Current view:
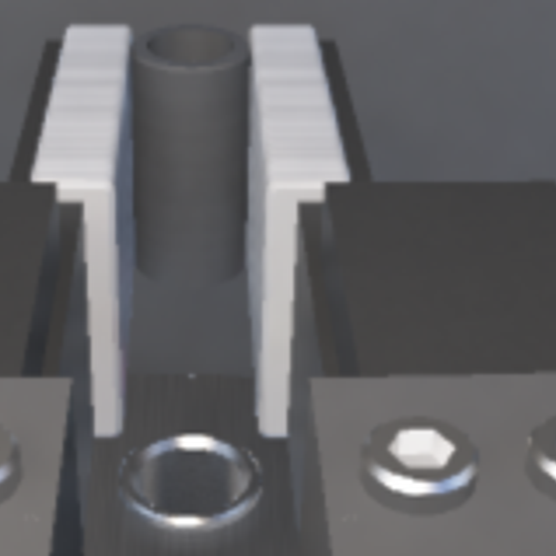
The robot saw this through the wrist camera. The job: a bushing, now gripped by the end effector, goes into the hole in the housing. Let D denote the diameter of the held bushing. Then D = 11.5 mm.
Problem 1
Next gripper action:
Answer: It's lined up and straight, so guide it straight in.
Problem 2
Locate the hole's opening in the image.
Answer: (189, 473)
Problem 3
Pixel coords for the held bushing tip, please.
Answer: (190, 258)
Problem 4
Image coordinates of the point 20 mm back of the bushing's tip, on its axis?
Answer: (190, 76)
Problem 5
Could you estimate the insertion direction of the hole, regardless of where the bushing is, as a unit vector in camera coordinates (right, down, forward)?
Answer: [0.00, 0.90, 0.44]
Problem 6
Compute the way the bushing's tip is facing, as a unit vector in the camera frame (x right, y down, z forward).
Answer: [0.00, 0.90, 0.44]
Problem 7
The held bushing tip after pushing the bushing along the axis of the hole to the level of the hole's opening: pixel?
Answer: (190, 473)
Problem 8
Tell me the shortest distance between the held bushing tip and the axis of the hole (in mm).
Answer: 0.1 mm
